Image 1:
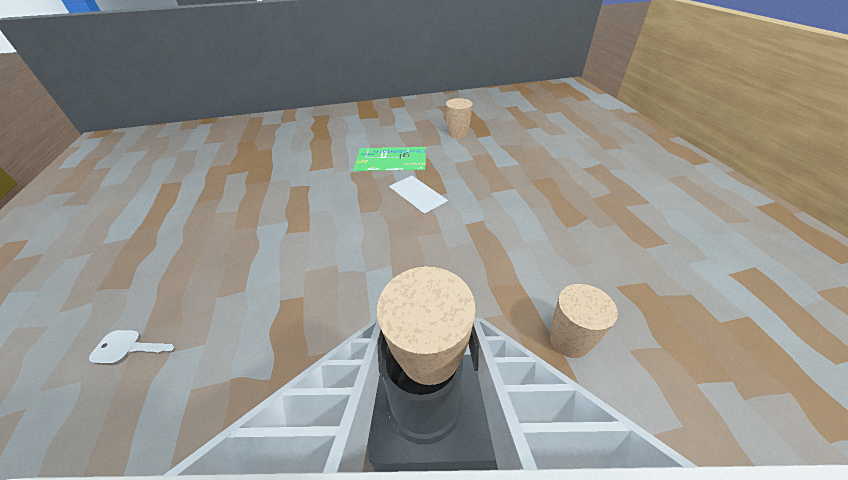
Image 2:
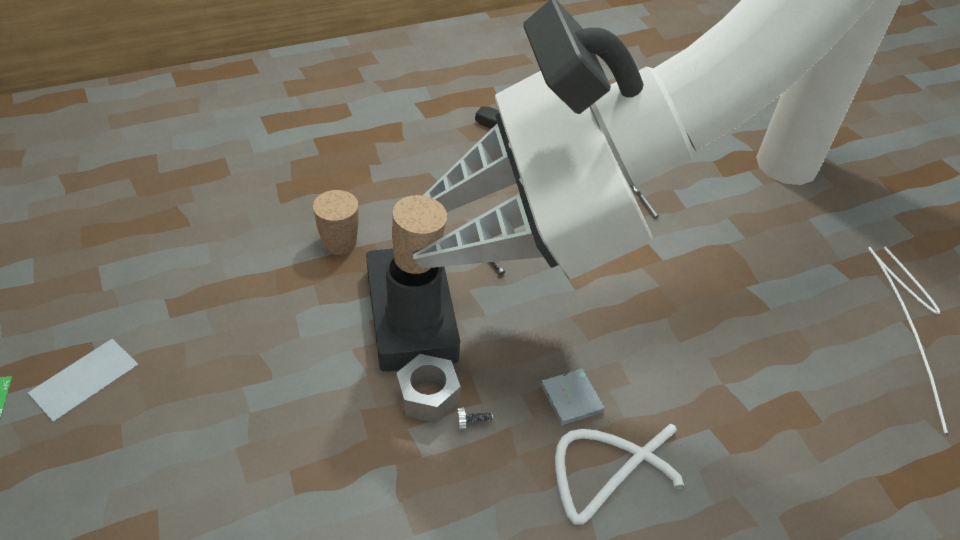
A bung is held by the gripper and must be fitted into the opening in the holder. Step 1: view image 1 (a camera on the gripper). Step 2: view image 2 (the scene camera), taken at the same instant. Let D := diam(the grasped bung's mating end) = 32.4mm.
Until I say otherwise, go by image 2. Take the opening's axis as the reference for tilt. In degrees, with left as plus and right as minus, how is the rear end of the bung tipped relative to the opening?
-6°
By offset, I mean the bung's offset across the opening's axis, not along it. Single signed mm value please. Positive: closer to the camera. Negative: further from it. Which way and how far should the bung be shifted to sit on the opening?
3.9
